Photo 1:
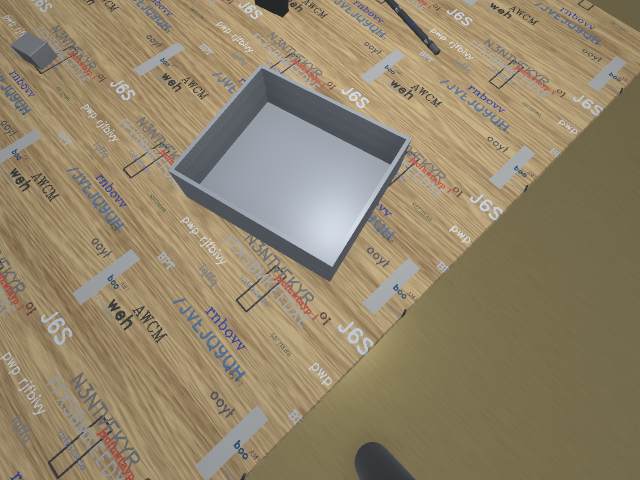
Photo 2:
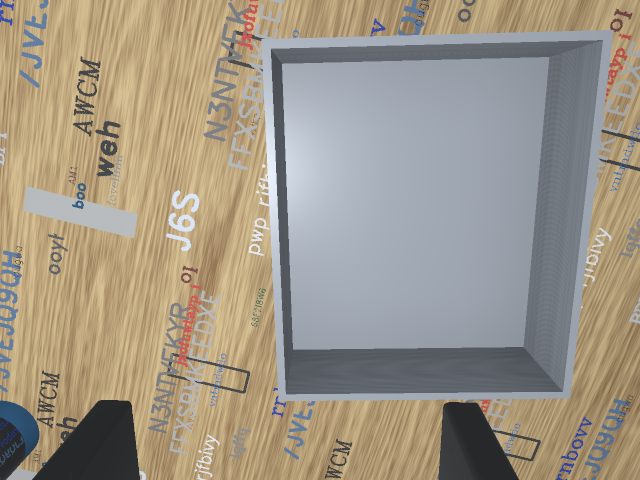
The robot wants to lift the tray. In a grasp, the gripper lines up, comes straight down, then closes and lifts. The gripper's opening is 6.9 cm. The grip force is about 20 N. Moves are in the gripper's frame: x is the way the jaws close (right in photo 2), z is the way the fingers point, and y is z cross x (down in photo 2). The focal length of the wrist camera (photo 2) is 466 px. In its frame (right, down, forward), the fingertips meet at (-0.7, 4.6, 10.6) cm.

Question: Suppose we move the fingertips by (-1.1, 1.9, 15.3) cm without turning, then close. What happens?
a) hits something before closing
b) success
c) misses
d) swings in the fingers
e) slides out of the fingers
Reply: b
